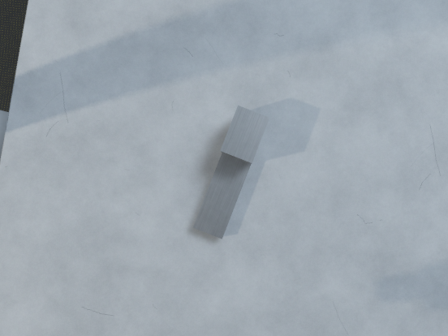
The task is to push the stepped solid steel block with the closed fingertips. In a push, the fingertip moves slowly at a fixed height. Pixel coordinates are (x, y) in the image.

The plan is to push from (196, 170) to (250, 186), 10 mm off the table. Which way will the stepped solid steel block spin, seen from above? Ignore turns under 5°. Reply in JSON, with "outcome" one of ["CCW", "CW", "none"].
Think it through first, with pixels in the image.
In the image, it goes mostly right.
The center of mass is at (236, 157).
The push's line passes below the center of mass.
Pushing right, below the center of mass, turns it counterclockwise.
Answer: {"outcome": "CCW"}
